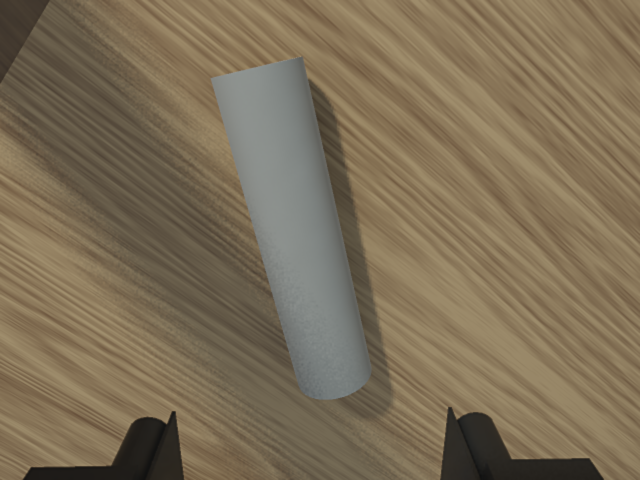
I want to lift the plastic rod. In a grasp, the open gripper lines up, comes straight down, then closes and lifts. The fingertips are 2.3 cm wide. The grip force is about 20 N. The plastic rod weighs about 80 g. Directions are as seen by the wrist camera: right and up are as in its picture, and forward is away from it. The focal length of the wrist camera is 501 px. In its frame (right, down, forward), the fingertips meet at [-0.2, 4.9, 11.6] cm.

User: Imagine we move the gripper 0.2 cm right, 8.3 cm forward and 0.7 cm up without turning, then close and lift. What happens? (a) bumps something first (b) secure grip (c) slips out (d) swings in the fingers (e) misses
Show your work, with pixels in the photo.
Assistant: Open fingertips: [243, 344] and [397, 343]
Their height above the table: 1.6 cm
Way in: clear.
The fingers overlap it by 1.5 cm from their tips.
Width at the pads: 3.5 cm
Once gripped, the pads press on it about 5° from head-on.
Weight: about 80 g
Center of mass: [300, 238], 4.6 cm horizontally from the middle of where it's gripped
The pads can hold that.
Answer: b

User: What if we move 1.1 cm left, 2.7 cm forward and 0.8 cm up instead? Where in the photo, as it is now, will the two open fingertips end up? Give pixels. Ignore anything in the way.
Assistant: [167, 382] and [381, 380]

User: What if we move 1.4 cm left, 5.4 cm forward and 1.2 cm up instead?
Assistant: [182, 349] and [362, 347]

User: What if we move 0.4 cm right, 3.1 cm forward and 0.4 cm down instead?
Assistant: [224, 421] and [431, 418]

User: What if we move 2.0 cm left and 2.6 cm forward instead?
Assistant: [135, 412] and [350, 409]

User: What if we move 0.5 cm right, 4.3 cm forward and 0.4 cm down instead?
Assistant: [233, 406] and [425, 403]
